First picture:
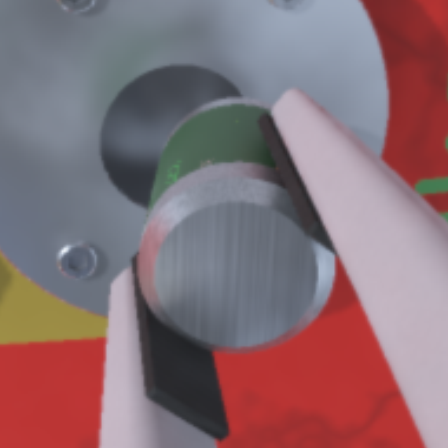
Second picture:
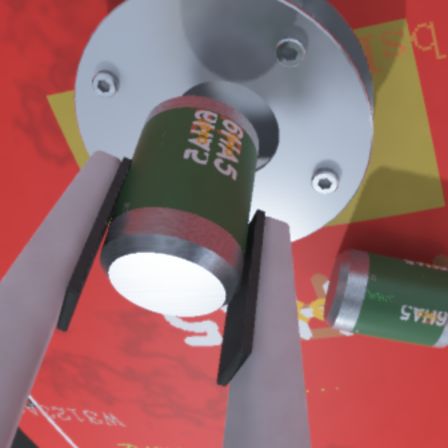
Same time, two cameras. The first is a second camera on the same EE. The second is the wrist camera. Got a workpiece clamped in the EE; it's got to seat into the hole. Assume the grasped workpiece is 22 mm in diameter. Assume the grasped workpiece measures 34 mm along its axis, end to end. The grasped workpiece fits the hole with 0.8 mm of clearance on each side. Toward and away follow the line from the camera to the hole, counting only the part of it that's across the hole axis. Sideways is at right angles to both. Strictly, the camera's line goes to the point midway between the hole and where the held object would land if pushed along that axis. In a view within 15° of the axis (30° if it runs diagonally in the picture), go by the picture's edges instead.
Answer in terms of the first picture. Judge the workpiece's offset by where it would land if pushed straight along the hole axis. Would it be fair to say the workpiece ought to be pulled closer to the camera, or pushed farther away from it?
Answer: pulled

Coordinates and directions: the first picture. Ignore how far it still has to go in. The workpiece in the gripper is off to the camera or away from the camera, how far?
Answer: Away from the camera, 3.7 mm.

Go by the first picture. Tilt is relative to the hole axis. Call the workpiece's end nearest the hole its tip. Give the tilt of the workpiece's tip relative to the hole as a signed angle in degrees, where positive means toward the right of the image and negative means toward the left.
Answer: +12°

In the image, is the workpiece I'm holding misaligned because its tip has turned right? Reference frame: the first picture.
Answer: Yes
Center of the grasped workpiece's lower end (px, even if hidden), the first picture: (238, 168)
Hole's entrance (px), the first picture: (178, 140)
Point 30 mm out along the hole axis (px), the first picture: (219, 215)
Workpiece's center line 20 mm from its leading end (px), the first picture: (237, 225)
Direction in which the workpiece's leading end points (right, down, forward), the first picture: [0.09, -0.20, 0.98]
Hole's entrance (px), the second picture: (224, 130)
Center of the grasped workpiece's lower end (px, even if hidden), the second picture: (202, 133)
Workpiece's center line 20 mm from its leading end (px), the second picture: (182, 215)
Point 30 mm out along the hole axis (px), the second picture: (185, 218)
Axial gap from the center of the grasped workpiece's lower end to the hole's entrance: 12.1 mm
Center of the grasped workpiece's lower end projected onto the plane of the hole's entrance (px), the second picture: (217, 103)
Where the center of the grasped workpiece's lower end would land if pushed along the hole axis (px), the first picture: (220, 141)

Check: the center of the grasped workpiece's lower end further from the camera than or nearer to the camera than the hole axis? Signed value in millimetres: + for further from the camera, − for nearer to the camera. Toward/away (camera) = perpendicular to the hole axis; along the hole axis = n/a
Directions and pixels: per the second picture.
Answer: -5.3

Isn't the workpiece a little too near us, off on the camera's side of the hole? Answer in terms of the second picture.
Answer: Yes
